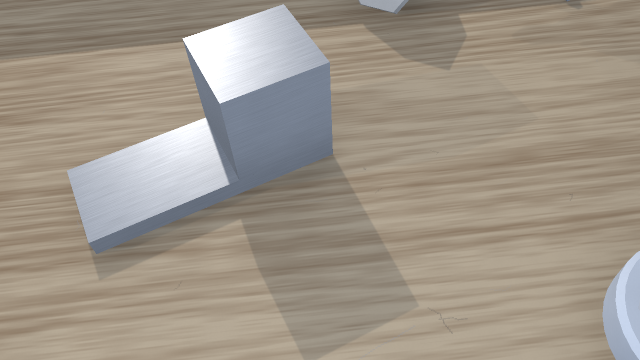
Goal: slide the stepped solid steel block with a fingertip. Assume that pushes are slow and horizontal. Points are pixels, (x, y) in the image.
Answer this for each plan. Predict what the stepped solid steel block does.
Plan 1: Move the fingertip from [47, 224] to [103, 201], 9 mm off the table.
It slides along with almost no turn.
